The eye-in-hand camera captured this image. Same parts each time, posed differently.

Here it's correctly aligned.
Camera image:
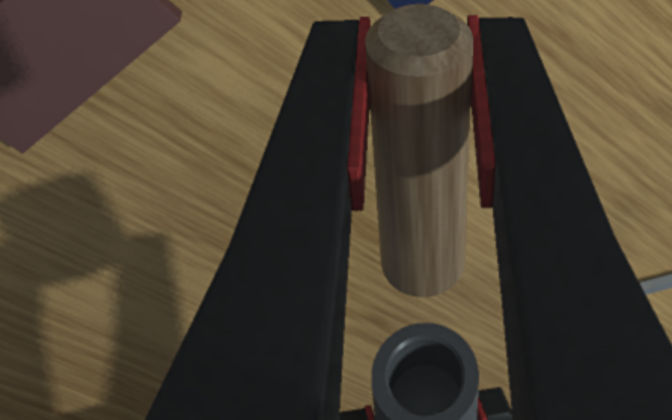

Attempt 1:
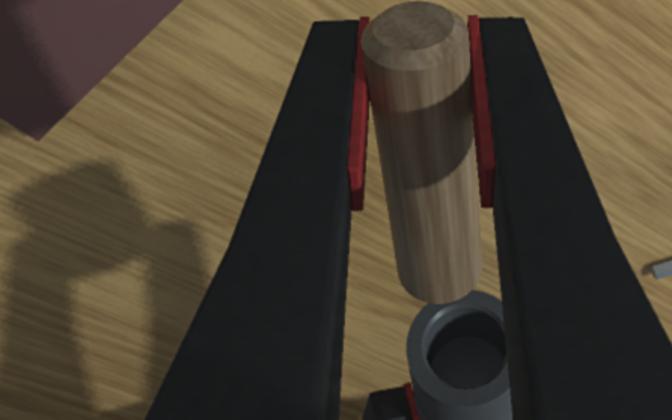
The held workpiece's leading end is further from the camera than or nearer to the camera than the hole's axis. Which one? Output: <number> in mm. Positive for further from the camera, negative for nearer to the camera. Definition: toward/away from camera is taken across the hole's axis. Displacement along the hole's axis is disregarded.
2.2
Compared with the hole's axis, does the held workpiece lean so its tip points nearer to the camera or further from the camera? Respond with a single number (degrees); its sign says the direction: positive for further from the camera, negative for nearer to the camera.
-3
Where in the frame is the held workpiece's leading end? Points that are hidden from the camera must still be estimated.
[440, 271]
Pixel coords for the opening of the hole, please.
[465, 344]

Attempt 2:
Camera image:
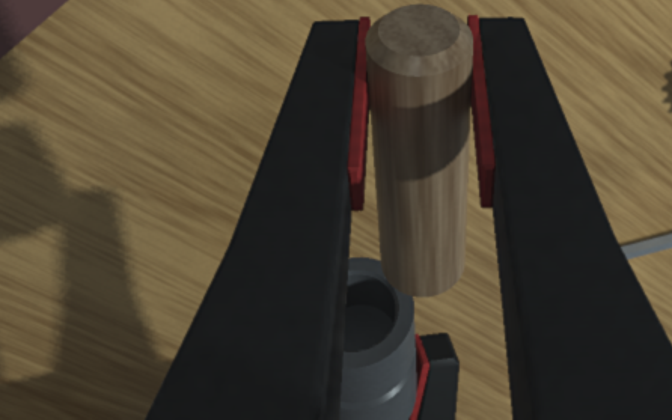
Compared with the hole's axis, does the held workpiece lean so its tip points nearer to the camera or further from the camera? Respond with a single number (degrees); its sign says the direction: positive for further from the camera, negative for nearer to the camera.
0
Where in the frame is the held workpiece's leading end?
[423, 264]
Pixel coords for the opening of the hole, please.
[355, 309]

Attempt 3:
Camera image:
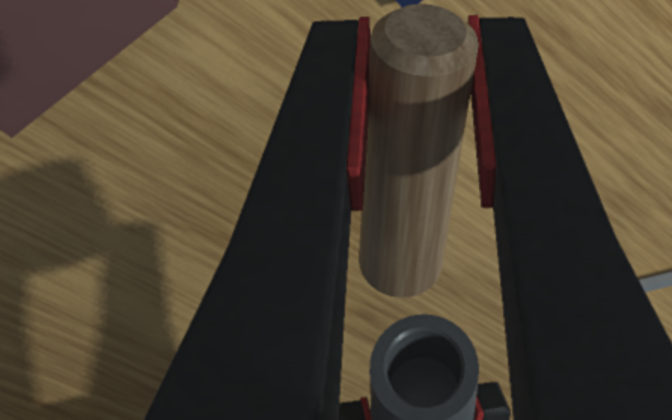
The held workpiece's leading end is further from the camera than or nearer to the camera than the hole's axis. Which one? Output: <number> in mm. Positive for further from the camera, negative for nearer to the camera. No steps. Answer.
0.0
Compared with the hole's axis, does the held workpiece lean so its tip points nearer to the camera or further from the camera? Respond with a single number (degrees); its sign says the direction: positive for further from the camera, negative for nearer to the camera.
0
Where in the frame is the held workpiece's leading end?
[400, 264]
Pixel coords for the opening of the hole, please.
[424, 365]
